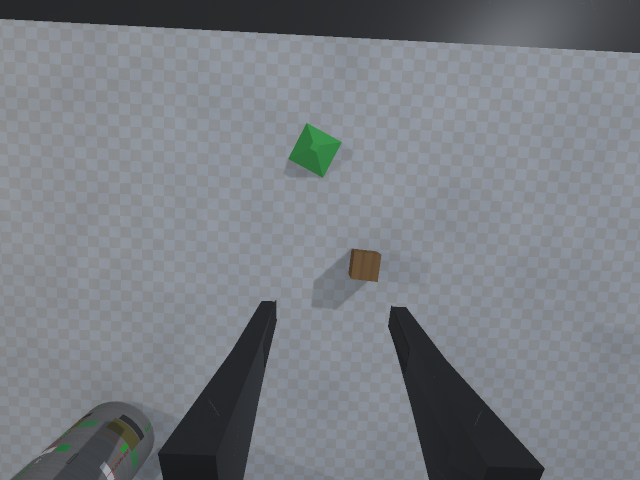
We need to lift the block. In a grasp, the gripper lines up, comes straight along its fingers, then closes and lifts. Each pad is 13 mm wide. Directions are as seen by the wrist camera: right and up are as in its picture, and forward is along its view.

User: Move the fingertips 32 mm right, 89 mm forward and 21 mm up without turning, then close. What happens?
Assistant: It's held firmly, and lifts cleanly.
